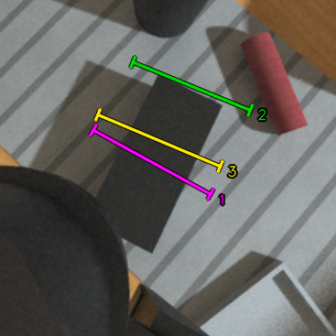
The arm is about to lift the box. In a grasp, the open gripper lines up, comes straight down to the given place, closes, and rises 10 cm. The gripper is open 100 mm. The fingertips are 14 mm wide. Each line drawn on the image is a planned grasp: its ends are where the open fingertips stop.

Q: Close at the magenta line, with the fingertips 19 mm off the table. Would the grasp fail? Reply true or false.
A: false
